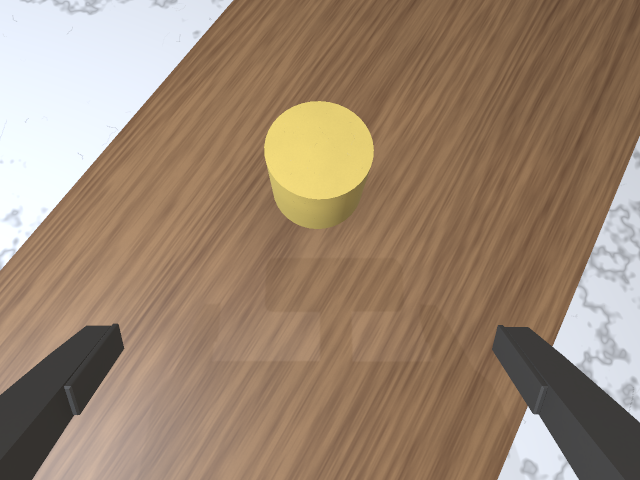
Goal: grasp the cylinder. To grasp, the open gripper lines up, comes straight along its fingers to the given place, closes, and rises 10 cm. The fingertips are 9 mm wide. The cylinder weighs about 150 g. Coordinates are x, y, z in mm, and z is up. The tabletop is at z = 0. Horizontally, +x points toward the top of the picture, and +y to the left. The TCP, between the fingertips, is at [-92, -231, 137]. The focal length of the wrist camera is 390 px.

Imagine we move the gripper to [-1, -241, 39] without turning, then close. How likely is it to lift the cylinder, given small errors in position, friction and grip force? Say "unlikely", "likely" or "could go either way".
could go either way

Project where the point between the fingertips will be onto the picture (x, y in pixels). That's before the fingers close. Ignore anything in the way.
[328, 186]

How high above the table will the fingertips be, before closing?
39 mm

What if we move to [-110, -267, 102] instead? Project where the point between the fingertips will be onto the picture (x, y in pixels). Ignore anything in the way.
[408, 392]

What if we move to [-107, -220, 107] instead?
[276, 384]

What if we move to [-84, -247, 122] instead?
[356, 314]

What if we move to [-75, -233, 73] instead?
[314, 305]
